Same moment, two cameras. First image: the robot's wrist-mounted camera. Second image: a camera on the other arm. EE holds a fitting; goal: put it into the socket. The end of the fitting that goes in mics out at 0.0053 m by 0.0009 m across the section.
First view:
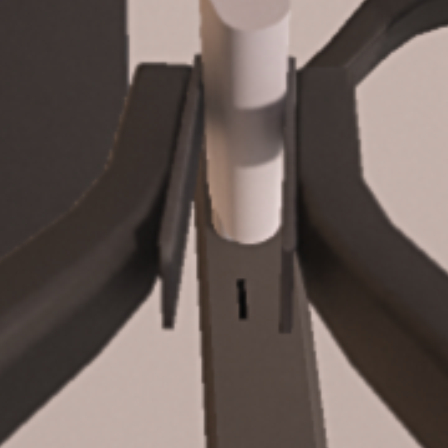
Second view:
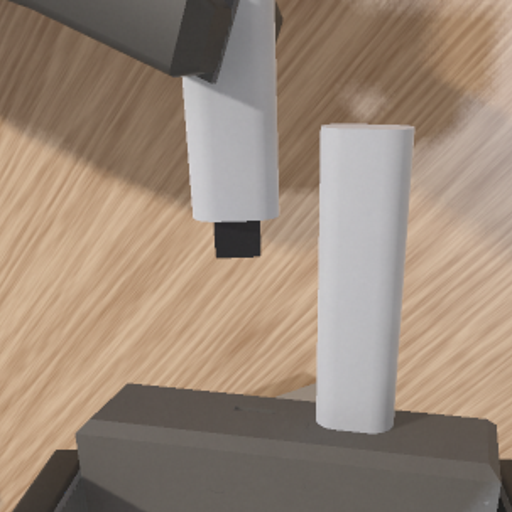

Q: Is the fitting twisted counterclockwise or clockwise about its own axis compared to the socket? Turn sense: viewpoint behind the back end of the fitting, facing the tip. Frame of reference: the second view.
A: counterclockwise

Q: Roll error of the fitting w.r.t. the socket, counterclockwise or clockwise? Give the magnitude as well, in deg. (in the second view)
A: counterclockwise, 19°

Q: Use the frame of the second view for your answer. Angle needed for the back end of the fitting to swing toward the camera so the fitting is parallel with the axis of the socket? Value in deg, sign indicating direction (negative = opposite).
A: -1

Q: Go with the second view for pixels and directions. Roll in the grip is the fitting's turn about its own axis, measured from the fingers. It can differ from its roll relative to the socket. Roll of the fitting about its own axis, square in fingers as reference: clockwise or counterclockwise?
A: counterclockwise

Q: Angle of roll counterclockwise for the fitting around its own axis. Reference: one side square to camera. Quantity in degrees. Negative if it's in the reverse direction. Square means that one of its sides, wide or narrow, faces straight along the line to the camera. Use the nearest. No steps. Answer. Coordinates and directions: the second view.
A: 1
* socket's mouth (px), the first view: (242,298)
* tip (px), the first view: (244,225)
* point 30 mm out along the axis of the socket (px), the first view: (237,168)
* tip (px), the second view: (238,256)
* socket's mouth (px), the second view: (254,410)
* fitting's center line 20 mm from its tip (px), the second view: (229,68)
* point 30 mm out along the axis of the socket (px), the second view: (248,171)
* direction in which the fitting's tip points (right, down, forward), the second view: [0.01, 0.90, 0.45]
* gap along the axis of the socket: 20 mm
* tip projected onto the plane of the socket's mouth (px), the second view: (243,410)
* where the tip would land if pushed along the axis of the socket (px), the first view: (246,308)

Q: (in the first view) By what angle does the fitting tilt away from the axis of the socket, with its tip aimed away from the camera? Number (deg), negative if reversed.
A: 1

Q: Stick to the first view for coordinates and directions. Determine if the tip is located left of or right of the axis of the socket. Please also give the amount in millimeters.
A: right, 1 mm
